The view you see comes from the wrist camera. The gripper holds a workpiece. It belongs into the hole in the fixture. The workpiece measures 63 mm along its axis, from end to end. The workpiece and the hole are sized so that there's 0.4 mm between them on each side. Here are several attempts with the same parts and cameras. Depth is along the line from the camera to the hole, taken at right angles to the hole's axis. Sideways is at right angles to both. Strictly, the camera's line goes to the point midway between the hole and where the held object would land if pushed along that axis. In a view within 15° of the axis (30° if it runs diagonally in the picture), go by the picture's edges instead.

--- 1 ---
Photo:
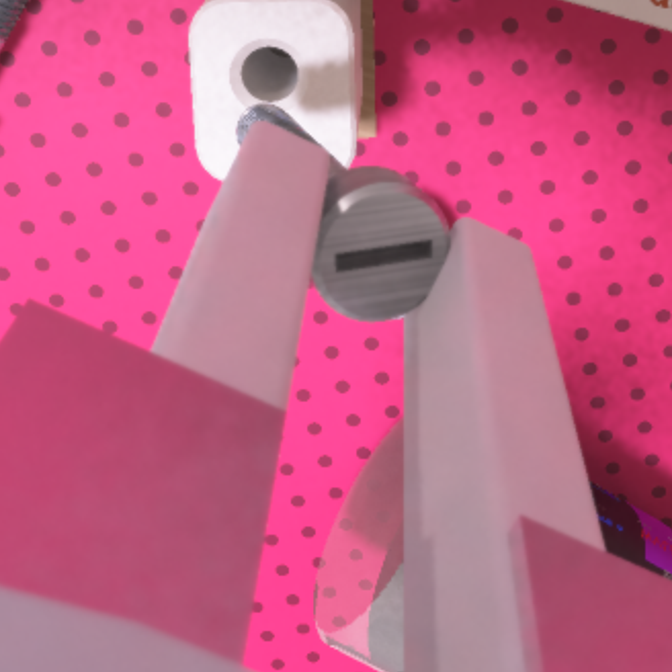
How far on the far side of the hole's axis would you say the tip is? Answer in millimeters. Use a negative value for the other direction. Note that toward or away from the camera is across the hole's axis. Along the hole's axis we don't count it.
2.5
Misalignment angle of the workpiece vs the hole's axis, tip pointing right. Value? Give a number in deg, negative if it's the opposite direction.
-18
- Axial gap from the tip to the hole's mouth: 23.6 mm

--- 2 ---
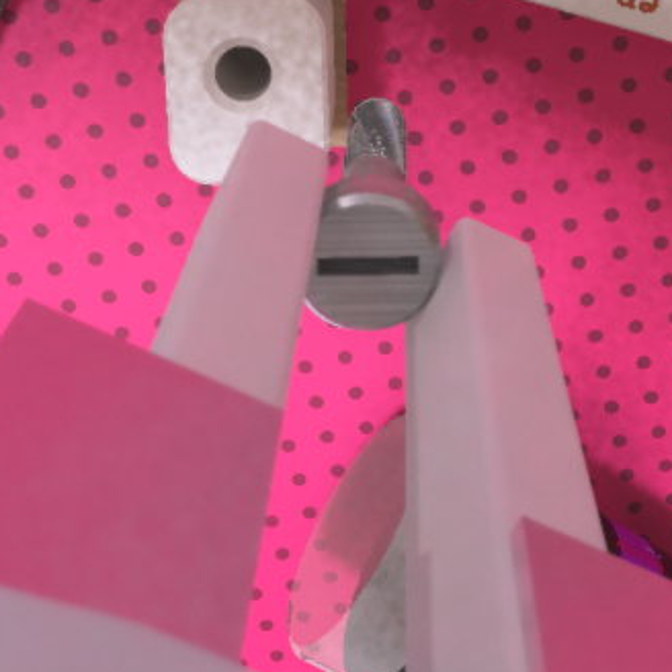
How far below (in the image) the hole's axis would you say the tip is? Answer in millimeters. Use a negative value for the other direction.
3.9
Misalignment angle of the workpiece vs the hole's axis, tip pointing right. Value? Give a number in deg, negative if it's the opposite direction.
1
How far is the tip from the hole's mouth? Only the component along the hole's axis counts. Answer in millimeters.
Unclear when looking along the axis: probably 13 to 39 mm. A side view would help.

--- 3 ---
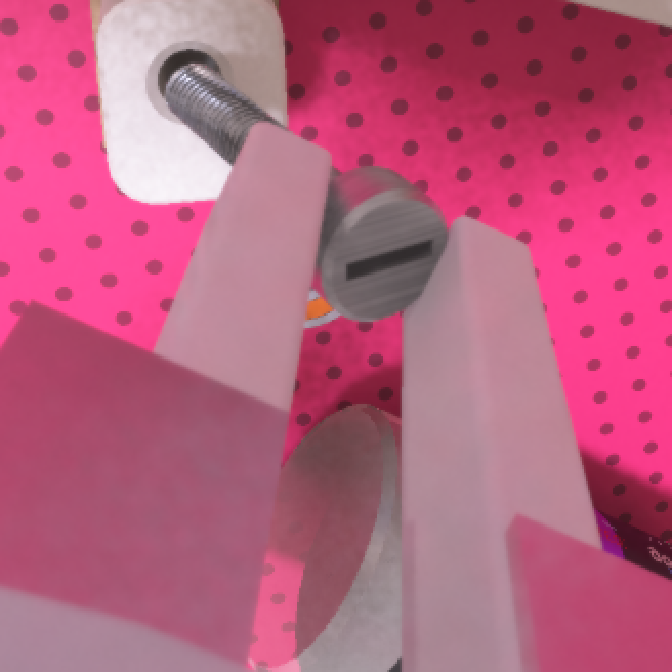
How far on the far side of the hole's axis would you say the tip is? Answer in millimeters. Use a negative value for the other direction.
-0.1
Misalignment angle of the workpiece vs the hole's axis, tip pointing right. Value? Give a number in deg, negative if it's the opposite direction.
-21
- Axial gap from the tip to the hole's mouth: 3.9 mm

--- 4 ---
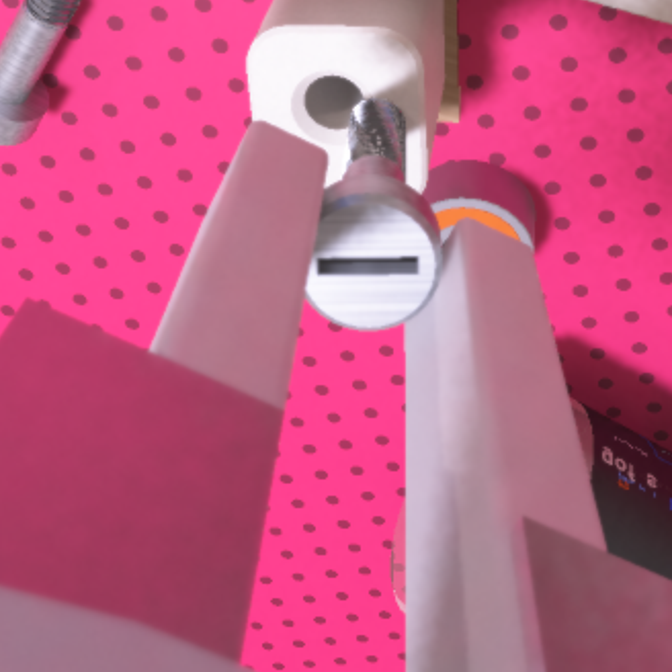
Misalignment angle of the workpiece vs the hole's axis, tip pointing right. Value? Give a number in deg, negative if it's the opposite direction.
-3
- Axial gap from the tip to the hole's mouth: 1.5 mm

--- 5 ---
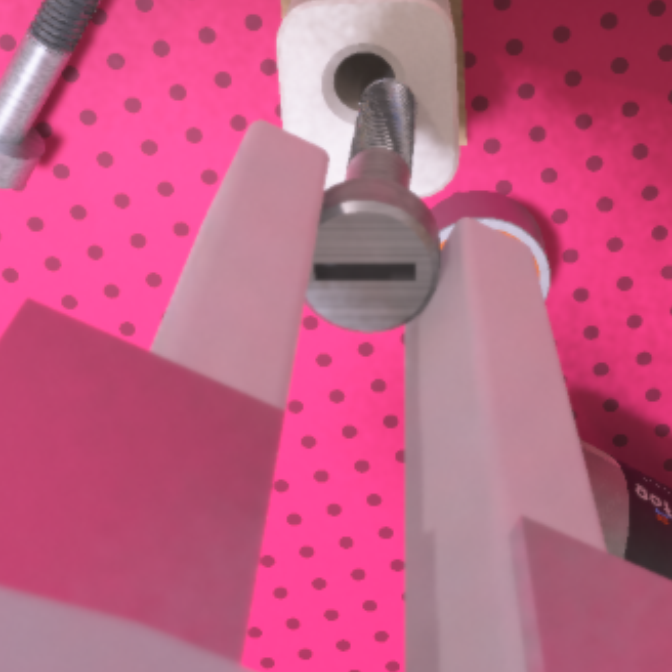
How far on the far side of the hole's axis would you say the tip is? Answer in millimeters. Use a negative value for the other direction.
2.5
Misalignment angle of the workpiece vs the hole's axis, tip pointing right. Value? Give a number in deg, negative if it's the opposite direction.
2
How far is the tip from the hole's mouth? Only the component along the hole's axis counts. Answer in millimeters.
Unclear when looking along the axis: probably 0 to 16 mm. A side view would help.

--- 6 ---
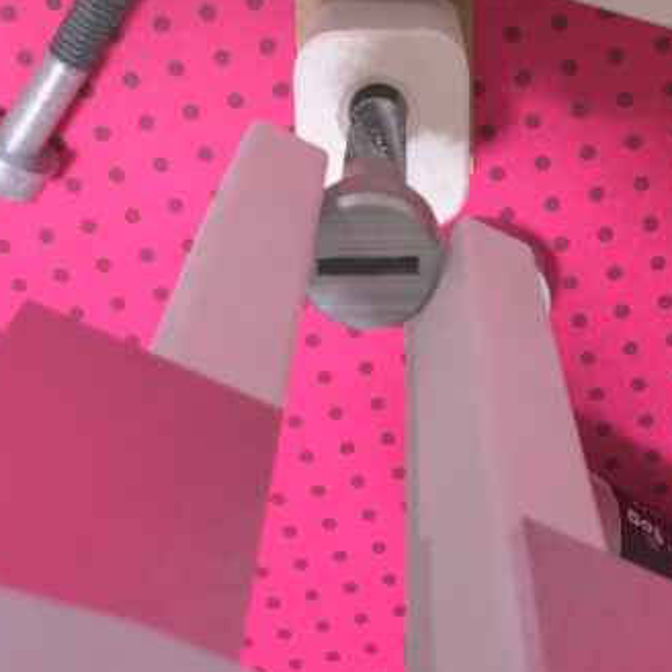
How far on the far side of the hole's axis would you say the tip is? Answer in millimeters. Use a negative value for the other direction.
0.0
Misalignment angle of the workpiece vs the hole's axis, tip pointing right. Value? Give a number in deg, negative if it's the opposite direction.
0
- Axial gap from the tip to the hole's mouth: 5.3 mm

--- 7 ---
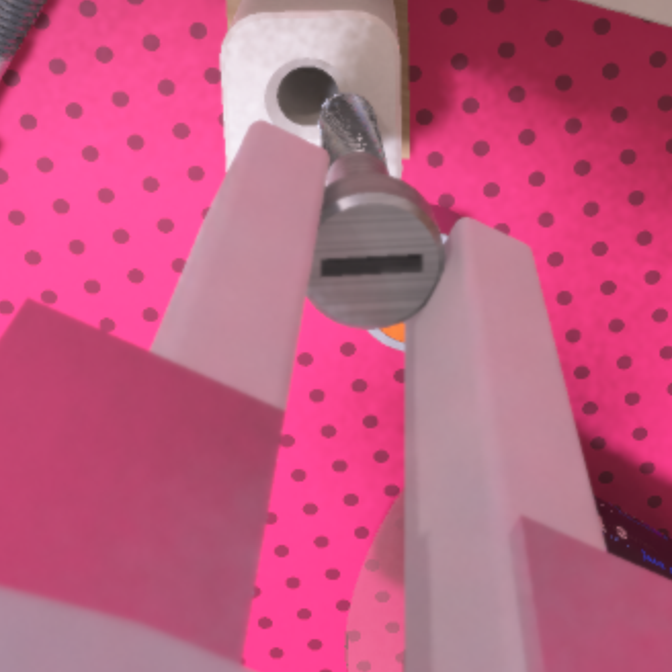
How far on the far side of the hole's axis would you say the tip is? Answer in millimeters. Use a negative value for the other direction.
2.5
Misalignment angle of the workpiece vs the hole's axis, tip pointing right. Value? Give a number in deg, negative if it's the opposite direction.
-4
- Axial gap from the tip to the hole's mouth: 0.8 mm

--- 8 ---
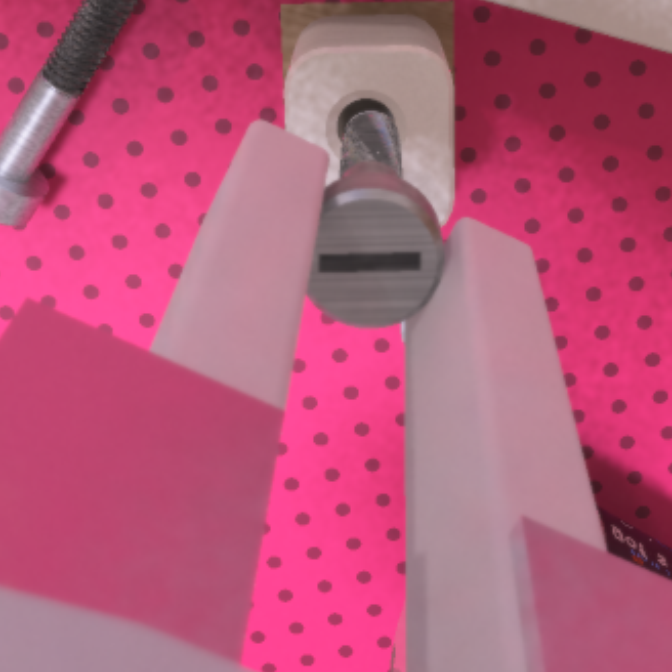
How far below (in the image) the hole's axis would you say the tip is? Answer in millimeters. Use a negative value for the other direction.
-1.3
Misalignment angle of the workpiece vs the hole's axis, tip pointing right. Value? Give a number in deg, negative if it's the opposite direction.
0
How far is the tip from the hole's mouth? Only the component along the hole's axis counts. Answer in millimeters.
Unclear when looking along the axis: probably 1 to 26 mm. A side view would help.
